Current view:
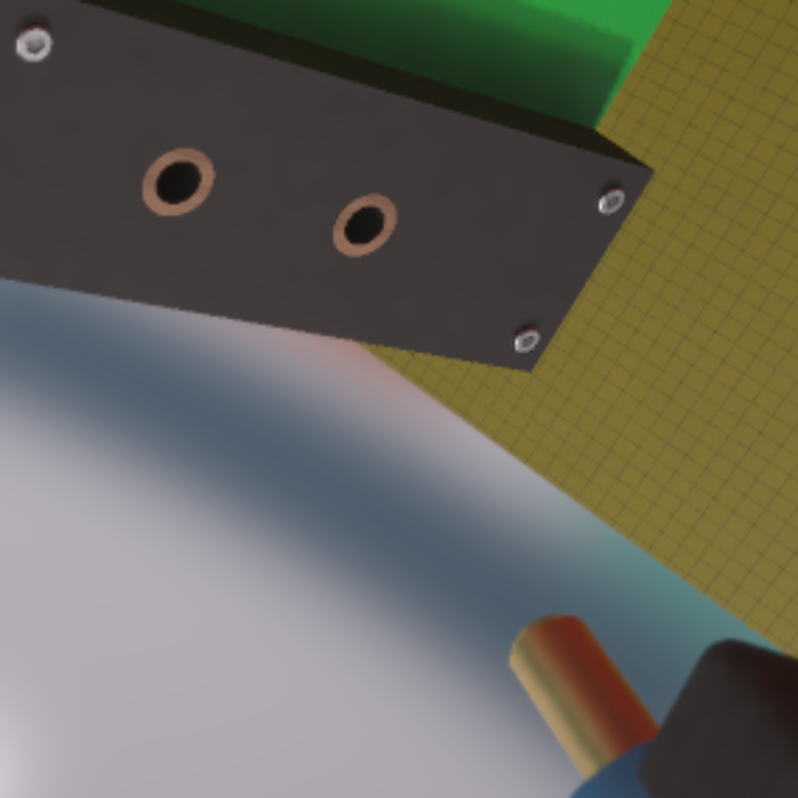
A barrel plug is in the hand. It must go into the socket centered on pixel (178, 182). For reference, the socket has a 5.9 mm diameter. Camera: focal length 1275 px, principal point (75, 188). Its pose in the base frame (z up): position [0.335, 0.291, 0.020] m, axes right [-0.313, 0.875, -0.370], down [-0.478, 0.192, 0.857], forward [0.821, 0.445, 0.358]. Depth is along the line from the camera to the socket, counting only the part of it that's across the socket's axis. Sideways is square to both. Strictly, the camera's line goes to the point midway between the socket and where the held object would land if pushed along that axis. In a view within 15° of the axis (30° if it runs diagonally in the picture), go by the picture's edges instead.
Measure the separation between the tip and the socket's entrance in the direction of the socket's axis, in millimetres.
75 mm
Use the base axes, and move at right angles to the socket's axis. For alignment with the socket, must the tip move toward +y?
Yes
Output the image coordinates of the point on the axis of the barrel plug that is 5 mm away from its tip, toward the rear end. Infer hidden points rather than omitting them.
(586, 701)
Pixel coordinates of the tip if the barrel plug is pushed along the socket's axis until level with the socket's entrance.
(134, 126)
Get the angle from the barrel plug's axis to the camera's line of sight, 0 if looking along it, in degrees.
64°
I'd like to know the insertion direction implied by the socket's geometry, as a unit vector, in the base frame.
[1.00, 0.00, 0.00]
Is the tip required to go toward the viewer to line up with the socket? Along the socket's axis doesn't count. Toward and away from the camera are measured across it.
No
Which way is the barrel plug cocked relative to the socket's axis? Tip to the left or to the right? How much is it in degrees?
Right, 4°
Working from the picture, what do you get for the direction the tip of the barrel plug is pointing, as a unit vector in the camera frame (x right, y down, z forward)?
[-0.27, -0.55, 0.79]
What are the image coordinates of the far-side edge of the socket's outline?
(190, 197)
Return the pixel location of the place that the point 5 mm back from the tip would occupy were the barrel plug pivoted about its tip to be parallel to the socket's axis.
(590, 696)
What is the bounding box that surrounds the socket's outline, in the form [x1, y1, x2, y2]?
[154, 160, 201, 204]
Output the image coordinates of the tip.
(540, 634)
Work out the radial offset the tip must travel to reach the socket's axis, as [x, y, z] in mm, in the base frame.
[0.0, 8.4, 5.4]
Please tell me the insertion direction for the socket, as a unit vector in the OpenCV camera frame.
[-0.31, -0.48, 0.82]
